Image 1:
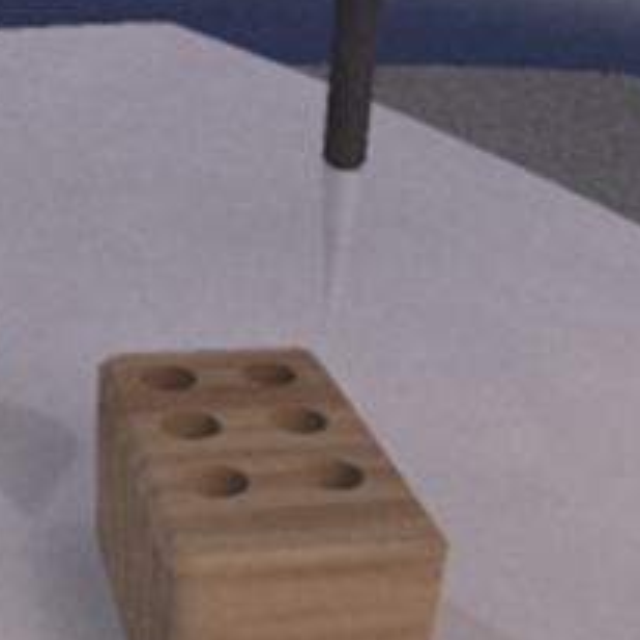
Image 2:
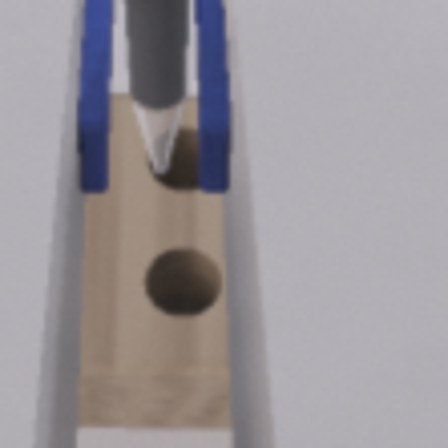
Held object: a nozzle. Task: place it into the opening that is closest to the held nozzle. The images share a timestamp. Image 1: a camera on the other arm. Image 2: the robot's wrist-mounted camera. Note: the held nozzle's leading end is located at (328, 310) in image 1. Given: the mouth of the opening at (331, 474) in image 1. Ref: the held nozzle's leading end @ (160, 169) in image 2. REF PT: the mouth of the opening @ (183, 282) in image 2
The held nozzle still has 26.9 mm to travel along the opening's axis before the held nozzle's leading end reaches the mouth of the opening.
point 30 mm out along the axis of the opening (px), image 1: (354, 281)
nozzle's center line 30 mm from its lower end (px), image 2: (157, 40)
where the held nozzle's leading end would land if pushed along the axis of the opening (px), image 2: (160, 251)
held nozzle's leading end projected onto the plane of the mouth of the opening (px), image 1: (309, 485)

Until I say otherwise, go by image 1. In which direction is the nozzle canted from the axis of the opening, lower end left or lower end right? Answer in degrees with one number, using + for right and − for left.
0

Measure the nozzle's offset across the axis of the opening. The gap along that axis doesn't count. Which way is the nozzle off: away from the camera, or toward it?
toward

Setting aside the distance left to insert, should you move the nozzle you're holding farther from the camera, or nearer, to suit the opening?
Farther

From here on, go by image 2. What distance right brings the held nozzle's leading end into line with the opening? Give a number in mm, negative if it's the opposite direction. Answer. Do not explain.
2.9
